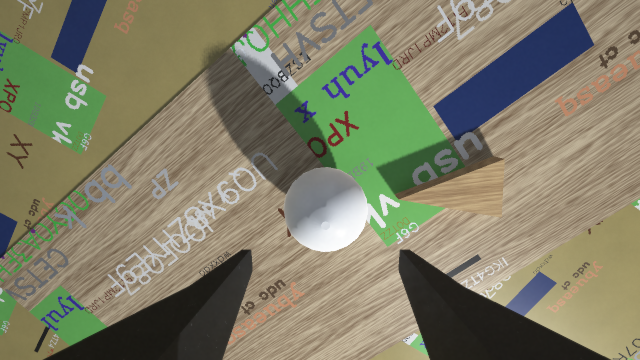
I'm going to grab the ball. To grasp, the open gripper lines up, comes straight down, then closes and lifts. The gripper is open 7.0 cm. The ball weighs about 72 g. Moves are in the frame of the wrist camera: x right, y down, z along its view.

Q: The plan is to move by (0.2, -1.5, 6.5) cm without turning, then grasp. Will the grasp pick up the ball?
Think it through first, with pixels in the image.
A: Open fingertips: (277, 212) and (375, 212)
Their height above the table: 3.7 cm
Way in: clear.
The fingers overlap it by 2.4 cm from their tips.
Width at the pads: 5.9 cm
Once gripped, the pads press on it about 10° from head-on.
Weight: about 72 g
Center of mass: (325, 208), 0.1 cm horizontally from the middle of where it's gripped
The pads can hold that.
Answer: Yes.
